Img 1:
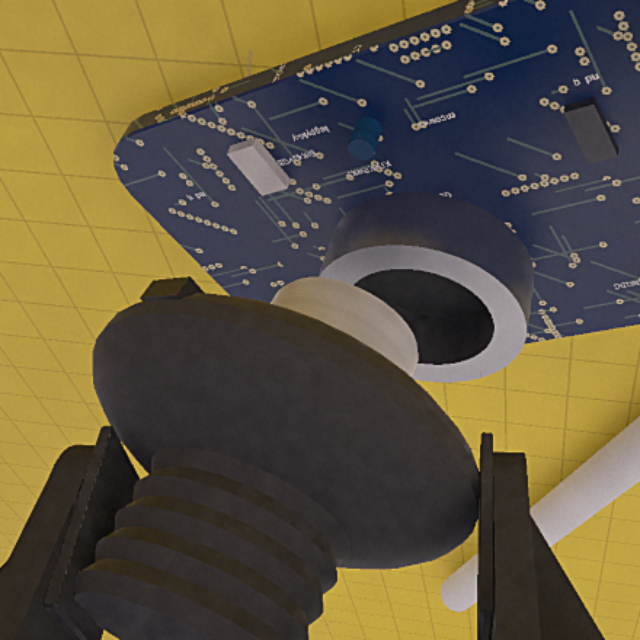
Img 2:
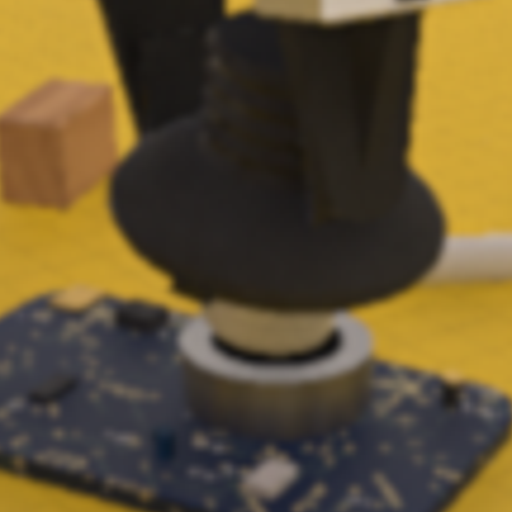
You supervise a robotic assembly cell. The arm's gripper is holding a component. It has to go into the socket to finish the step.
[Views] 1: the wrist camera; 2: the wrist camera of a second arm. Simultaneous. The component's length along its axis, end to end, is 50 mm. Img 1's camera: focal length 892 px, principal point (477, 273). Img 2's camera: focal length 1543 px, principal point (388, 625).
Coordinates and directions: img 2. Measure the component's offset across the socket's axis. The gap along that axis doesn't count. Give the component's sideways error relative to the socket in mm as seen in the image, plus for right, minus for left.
-1.8 mm
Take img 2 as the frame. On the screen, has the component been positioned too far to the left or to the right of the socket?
It has been positioned too far to the left.
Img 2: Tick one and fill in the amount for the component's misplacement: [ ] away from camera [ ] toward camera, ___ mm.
Toward camera, 12.0 mm
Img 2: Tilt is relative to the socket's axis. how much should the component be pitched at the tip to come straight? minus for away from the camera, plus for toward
+8°
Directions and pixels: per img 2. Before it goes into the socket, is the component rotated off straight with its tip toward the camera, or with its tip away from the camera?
It's rotated with its tip away from the camera.
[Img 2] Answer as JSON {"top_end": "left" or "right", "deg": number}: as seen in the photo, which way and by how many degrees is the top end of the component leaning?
{"top_end": "right", "deg": 6}
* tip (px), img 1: (348, 328)
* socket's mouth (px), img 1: (419, 319)
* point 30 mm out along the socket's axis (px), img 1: (379, 479)
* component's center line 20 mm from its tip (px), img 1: (289, 436)
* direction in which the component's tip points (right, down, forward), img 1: [0.32, -0.72, 0.62]
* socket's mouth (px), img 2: (277, 339)
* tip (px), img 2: (267, 316)
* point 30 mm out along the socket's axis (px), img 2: (276, 182)
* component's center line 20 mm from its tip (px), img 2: (279, 215)
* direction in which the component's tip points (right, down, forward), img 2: [-0.15, 0.73, 0.67]
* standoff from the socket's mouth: 9.8 mm
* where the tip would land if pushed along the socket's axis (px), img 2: (267, 366)
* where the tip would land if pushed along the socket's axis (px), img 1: (362, 281)
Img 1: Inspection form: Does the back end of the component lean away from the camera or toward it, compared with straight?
The back end leans 3° away from the camera.
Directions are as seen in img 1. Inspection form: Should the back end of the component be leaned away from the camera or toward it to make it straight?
The back end should be leaned 3° toward the camera.
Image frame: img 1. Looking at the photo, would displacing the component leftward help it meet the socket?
No
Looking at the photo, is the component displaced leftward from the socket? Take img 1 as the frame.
Yes
